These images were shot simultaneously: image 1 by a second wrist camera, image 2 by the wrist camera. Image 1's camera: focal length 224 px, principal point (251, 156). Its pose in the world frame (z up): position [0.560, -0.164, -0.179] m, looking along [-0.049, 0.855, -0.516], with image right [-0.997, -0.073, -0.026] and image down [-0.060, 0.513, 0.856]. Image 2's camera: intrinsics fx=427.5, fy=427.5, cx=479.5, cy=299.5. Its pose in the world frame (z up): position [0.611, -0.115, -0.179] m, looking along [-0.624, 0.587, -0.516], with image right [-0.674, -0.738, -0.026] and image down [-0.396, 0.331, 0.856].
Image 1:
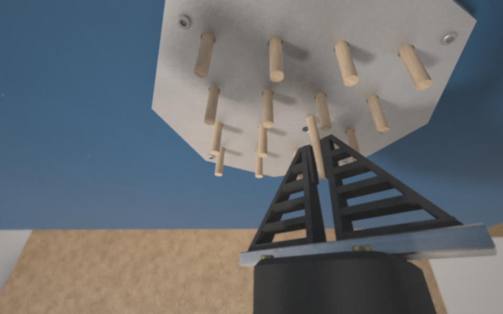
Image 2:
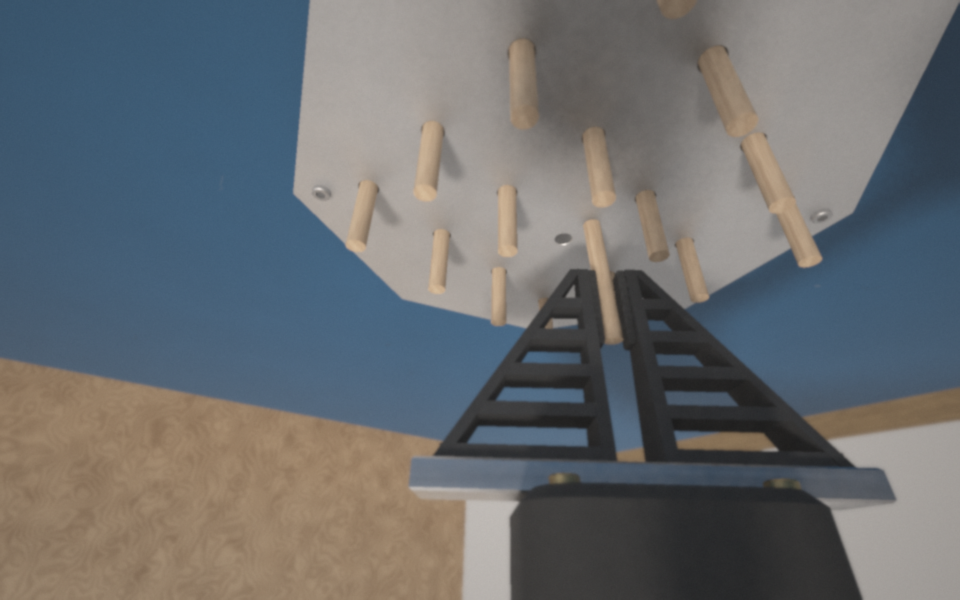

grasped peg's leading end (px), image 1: (310, 118)
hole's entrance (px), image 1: (306, 129)
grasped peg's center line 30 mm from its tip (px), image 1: (322, 168)
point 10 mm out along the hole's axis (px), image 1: (308, 143)
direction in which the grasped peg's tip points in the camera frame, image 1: [-0.05, -0.86, 0.52]
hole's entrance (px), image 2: (563, 239)
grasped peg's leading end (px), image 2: (591, 224)
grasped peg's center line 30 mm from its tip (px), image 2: (609, 322)
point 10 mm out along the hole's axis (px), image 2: (565, 267)
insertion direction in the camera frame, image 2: [0.03, -0.86, 0.52]
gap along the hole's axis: 0 mm
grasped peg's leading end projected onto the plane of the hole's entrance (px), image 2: (591, 223)
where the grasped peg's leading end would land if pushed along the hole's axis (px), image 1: (310, 118)

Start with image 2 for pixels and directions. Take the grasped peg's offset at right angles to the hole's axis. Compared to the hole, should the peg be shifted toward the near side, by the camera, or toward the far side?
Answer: Toward the far side, 5 mm.

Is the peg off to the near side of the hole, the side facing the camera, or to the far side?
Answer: near

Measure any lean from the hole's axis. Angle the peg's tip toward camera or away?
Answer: away

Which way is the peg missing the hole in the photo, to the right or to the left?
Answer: It's missing it to the right.

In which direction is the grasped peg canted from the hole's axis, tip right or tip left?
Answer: left

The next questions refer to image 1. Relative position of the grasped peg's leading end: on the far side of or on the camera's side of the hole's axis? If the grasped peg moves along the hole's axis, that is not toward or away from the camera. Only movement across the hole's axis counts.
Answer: camera's side

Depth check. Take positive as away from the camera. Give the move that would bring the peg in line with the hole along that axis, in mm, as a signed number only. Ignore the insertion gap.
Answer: +9
